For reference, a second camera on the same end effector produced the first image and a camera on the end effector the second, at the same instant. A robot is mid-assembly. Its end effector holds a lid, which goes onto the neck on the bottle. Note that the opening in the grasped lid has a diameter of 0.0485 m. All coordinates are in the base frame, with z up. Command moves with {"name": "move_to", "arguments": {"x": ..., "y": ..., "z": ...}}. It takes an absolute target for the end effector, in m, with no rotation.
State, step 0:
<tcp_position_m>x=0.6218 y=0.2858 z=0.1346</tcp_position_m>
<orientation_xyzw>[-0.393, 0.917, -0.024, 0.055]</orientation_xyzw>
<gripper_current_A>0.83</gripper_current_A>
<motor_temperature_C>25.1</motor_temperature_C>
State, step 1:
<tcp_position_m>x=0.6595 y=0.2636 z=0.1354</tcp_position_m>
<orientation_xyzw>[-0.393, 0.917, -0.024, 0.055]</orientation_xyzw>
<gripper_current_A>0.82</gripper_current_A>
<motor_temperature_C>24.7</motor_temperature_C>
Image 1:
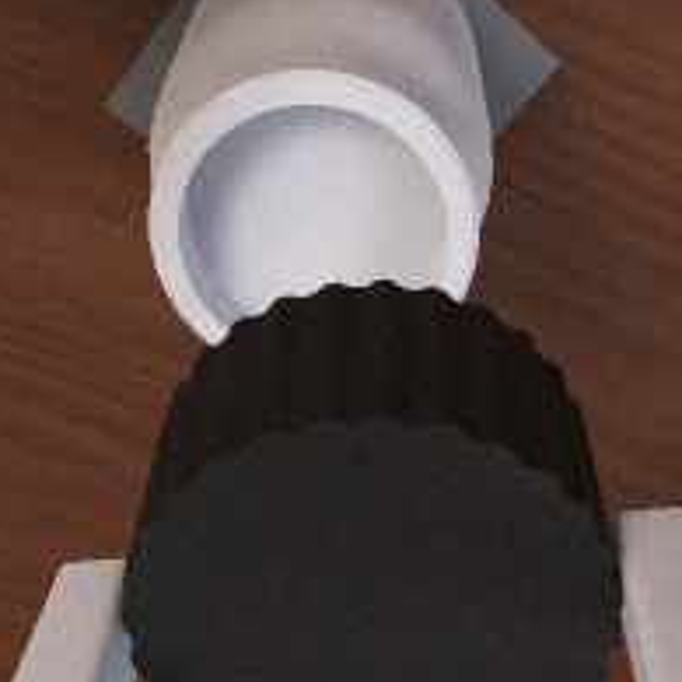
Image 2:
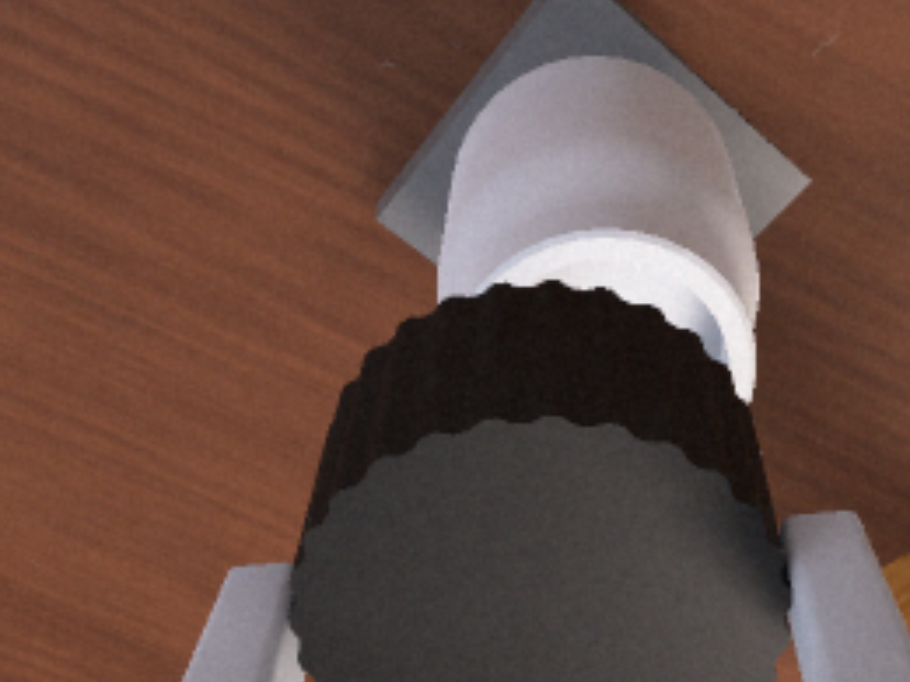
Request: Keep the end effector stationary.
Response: {"name": "move_to", "arguments": {"x": 0.6595, "y": 0.2636, "z": 0.1354}}

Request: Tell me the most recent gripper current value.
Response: 0.82 A
